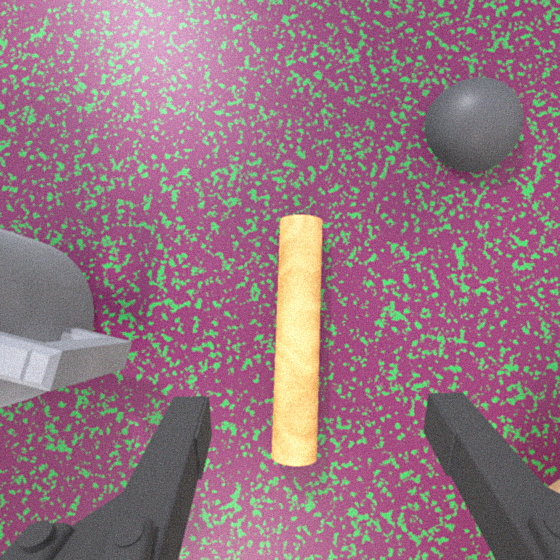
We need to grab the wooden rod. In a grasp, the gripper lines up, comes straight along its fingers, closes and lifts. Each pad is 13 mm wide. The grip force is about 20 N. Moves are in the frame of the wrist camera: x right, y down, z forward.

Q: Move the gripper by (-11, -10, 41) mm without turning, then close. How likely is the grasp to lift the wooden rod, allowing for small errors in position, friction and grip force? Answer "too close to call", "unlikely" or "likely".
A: unlikely
